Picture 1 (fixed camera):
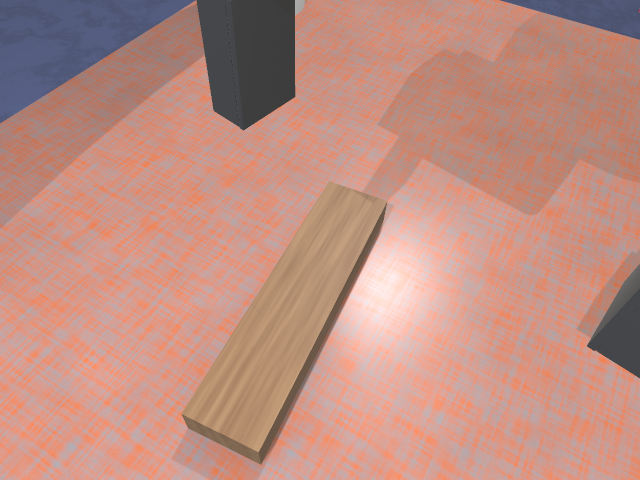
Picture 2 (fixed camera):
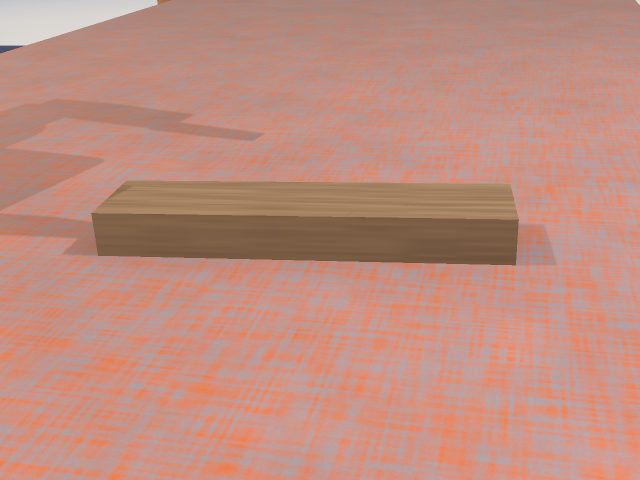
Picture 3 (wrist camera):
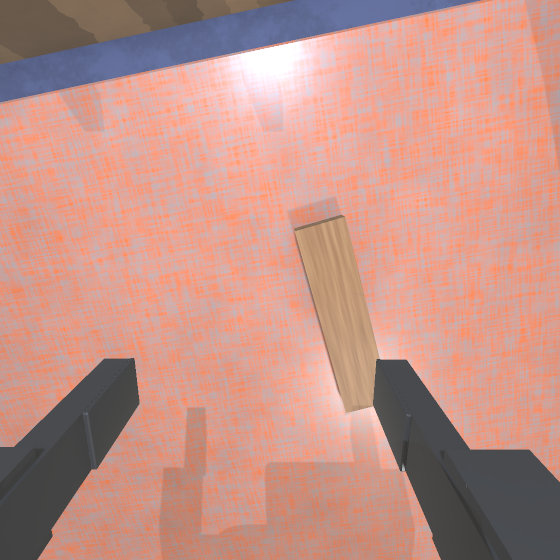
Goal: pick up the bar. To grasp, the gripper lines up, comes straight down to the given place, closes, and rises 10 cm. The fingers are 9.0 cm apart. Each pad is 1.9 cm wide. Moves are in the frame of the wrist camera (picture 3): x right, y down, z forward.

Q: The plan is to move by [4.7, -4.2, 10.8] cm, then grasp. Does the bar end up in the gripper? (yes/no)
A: no

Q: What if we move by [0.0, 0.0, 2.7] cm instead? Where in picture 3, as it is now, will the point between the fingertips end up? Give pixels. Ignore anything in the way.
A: [260, 365]

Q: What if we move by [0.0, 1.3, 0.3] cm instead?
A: [256, 413]

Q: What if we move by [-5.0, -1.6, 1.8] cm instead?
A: [142, 332]

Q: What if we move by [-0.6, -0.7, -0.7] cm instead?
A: [238, 367]

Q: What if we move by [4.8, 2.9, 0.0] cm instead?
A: [381, 456]

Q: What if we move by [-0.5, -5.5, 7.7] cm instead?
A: [256, 252]

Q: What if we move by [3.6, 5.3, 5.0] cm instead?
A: [330, 455]
